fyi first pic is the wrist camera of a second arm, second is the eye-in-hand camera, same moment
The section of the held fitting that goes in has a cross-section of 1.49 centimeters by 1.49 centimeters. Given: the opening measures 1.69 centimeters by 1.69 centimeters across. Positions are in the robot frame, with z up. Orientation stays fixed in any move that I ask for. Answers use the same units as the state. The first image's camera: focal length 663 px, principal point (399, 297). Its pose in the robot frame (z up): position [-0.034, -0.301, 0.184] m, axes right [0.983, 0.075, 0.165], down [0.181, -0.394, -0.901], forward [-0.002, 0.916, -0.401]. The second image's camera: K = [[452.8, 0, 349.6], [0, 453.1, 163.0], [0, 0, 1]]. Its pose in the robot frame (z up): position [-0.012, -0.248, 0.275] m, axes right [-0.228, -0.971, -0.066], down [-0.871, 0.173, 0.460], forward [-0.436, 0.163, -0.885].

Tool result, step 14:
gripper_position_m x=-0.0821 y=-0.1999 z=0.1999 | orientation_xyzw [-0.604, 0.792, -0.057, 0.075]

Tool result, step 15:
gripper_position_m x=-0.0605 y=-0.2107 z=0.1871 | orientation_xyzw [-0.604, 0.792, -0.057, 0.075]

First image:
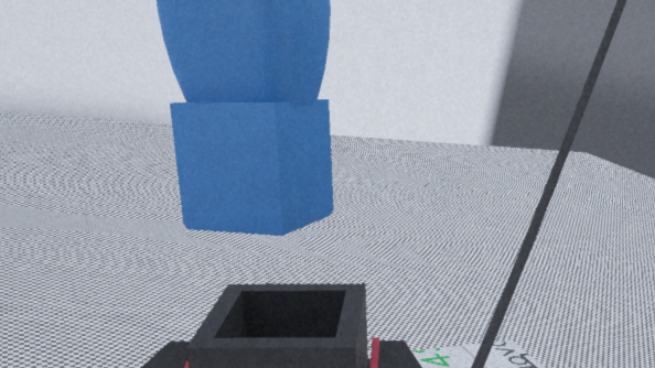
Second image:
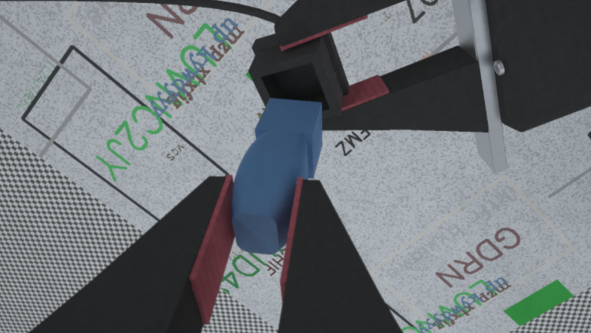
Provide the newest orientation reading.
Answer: [-0.604, 0.792, -0.057, 0.075]

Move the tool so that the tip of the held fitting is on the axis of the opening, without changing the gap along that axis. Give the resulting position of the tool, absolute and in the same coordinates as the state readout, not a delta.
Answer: x=-0.0589 y=-0.2090 z=0.1874

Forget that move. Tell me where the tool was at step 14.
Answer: x=-0.0821 y=-0.1999 z=0.1999
